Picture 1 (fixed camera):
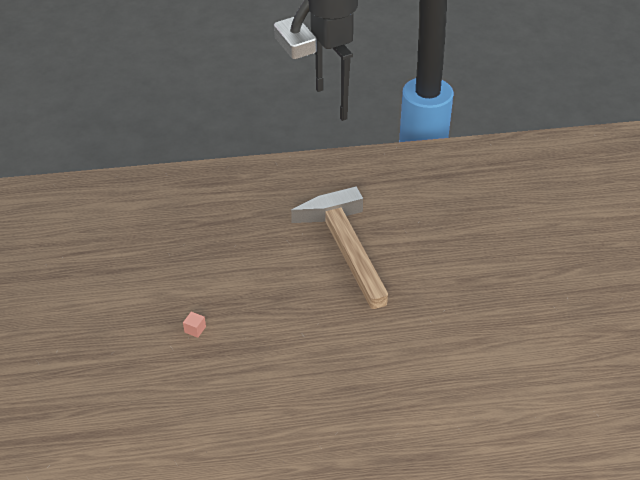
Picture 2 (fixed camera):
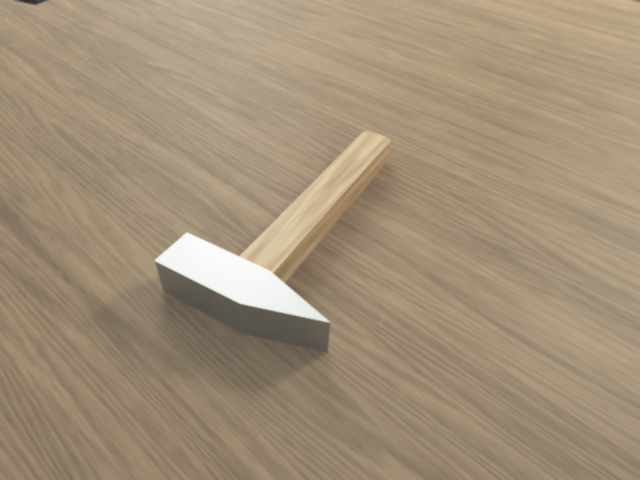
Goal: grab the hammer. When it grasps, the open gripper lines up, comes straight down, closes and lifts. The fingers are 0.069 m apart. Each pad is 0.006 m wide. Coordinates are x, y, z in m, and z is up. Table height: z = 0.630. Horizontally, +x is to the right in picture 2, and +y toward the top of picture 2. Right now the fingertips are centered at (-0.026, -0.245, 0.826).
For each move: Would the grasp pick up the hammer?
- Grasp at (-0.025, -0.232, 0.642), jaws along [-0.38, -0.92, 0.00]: Yes
